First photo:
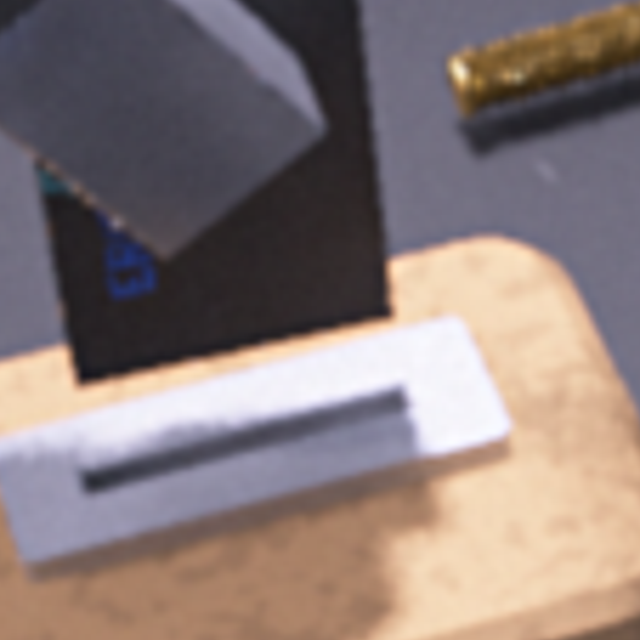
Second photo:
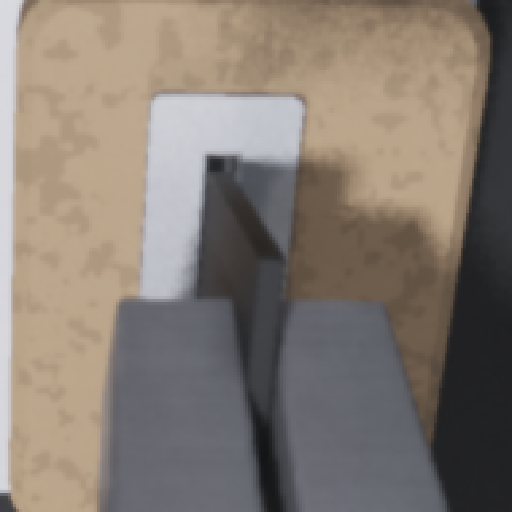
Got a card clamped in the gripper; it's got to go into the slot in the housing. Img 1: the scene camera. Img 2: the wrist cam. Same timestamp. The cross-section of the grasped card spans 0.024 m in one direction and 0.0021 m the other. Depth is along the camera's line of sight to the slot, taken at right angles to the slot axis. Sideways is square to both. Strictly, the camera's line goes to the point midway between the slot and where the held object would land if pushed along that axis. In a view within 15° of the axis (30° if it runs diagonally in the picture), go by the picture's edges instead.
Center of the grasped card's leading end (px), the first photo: (234, 348)
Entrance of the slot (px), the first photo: (246, 436)
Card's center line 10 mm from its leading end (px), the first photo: (219, 239)
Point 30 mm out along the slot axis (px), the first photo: (179, 108)
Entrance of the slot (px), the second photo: (213, 276)
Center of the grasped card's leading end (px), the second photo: (209, 293)
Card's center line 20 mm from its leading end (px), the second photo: (237, 358)
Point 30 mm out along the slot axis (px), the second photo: (253, 386)
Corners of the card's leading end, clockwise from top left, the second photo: (209, 171), (231, 172), (210, 407), (190, 406)
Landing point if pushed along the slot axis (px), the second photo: (202, 270)
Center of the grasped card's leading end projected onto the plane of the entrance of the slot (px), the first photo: (250, 424)
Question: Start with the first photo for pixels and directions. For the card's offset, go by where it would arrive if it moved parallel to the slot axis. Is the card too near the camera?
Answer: No
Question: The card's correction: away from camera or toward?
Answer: Toward the camera.
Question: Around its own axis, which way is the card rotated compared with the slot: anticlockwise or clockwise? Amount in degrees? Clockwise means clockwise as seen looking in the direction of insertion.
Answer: 1° clockwise
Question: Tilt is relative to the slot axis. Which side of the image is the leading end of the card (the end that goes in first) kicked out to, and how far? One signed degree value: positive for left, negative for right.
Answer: 3°
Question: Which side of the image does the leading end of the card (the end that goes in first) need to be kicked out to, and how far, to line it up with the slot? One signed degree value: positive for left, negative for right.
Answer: -3°
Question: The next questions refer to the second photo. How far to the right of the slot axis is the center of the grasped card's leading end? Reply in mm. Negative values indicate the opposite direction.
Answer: -0.9
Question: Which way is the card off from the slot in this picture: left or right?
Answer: left
